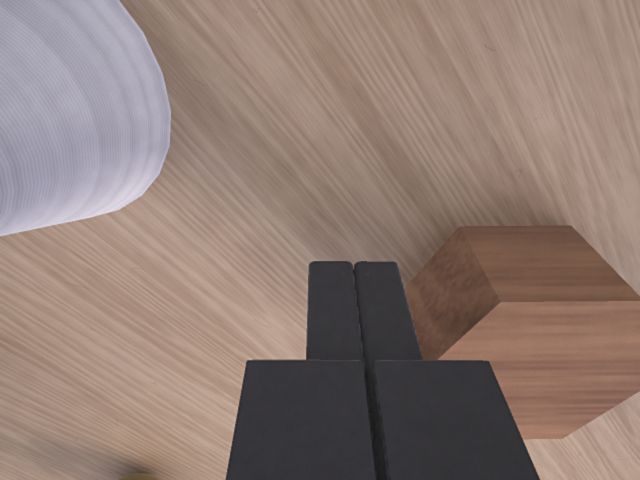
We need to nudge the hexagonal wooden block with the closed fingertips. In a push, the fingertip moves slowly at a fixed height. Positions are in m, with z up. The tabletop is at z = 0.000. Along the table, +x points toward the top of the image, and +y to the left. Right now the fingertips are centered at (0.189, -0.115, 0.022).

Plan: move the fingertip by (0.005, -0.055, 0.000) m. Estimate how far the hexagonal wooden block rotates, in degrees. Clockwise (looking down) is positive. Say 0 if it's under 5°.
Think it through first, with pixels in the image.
The push goes from (351, 284) to (552, 270).
In the image, it goes mostly right.
The center of mass is at (512, 334). Projected to the push's height, it's at (517, 344).
The push's line passes above the center of mass.
Pushing right, above the center of mass, turns it clockwise.
Answer: 38
